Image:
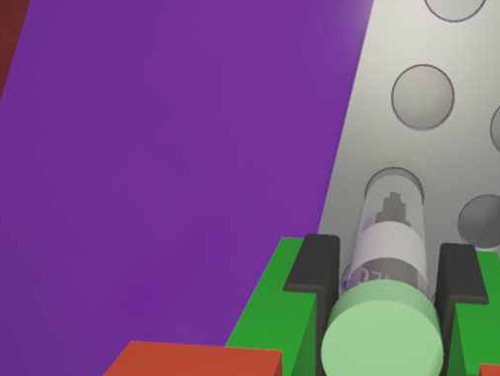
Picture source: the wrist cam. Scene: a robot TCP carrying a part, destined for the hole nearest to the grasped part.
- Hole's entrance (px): (394, 197)
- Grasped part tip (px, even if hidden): (393, 202)
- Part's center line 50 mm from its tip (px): (390, 250)
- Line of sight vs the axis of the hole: 15 deg
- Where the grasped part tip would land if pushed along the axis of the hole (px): (394, 197)
